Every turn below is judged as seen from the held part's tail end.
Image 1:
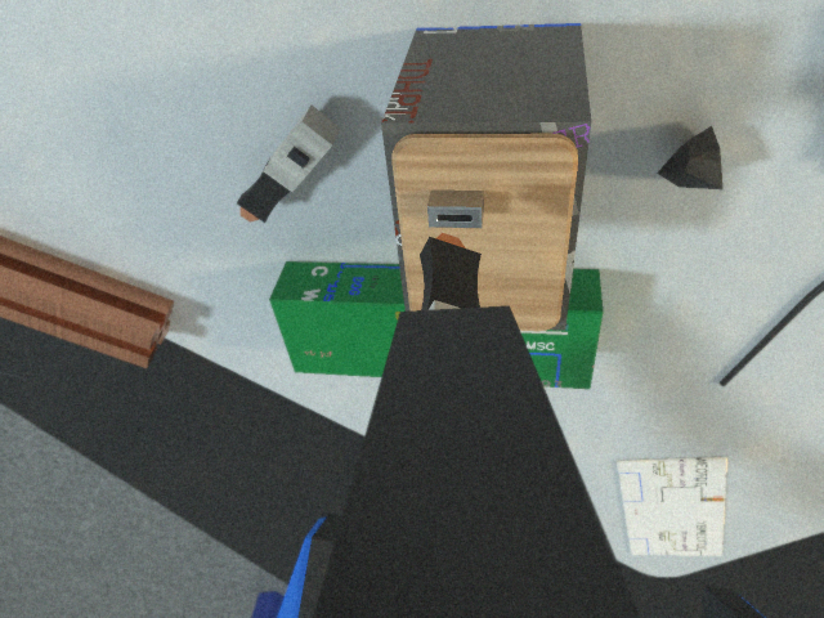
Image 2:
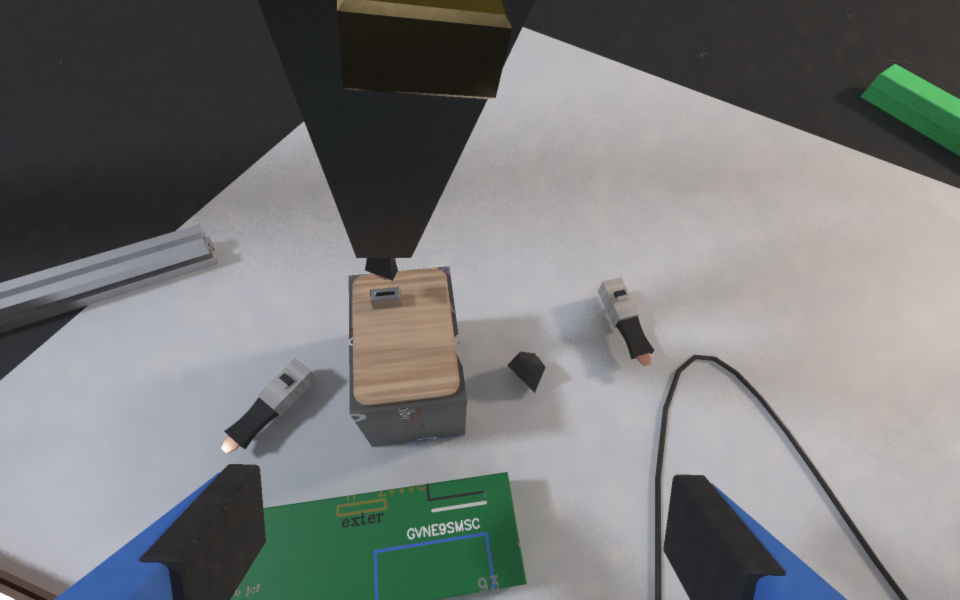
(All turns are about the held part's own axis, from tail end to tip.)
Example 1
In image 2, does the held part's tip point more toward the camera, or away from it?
away
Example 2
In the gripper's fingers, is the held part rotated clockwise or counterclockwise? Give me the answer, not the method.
clockwise
